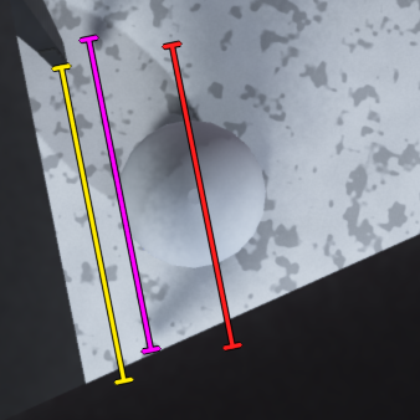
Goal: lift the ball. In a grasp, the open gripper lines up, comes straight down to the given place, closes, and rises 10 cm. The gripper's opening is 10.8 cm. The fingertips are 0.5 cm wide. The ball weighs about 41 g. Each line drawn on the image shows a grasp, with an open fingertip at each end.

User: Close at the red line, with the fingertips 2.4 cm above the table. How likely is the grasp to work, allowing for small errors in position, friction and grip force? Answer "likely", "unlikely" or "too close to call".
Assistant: likely
